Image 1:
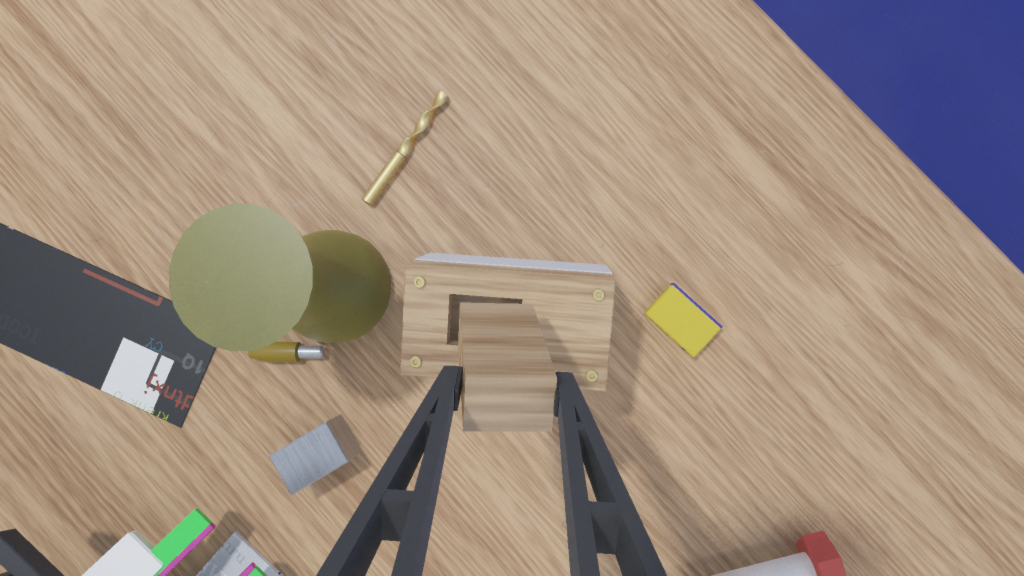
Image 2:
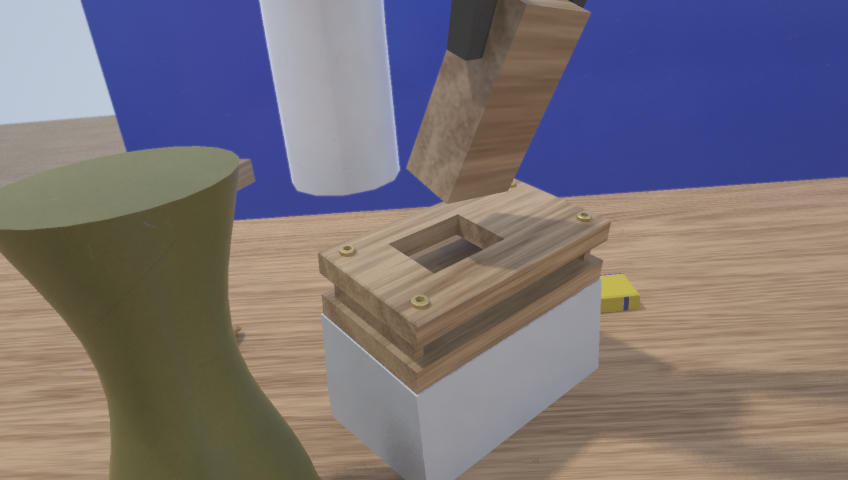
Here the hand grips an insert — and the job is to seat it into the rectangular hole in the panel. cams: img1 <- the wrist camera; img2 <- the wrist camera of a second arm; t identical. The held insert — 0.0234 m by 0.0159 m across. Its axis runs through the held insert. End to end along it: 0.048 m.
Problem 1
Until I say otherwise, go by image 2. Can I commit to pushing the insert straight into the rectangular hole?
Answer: Not yet. Tilt the insert's rear end 17 deg left and 3 deg away from the camera, pivoting on its tip. Shift the insert 2.2 mm left and 4.9 mm toward the camera. Then guide it straight in.
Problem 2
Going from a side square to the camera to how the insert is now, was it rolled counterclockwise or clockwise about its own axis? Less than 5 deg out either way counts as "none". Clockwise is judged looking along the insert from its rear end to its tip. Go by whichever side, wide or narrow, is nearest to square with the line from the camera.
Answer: Clockwise
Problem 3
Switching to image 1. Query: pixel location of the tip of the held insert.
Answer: (495, 325)
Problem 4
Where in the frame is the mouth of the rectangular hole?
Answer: (484, 321)
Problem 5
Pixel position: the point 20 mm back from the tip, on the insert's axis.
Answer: (500, 354)
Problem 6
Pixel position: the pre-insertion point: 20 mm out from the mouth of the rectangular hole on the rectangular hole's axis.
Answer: (477, 333)
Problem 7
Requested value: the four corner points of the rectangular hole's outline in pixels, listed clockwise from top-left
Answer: (449, 293), (522, 299), (518, 350), (446, 344)
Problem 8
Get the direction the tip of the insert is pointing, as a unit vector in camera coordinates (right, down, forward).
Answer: [-0.09, -0.38, 0.92]
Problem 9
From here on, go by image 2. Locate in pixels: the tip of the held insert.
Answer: (458, 180)
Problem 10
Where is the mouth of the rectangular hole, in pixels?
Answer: (447, 241)
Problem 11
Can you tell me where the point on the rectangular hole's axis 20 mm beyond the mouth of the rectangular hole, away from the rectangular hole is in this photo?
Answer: (449, 172)
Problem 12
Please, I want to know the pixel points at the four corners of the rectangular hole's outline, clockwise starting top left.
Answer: (388, 244), (457, 214), (504, 239), (434, 273)
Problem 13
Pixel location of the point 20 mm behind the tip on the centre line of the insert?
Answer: (486, 110)
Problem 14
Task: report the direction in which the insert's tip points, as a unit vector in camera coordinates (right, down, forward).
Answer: [-0.31, 0.78, 0.55]
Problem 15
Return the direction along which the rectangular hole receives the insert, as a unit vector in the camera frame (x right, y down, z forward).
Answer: [-0.01, 0.86, 0.52]
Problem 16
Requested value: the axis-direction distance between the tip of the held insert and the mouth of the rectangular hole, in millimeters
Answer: 15.7
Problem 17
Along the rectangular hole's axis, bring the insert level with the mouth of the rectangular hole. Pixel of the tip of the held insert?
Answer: (455, 232)
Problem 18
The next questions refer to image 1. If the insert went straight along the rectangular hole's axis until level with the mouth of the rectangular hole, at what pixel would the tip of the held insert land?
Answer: (499, 317)
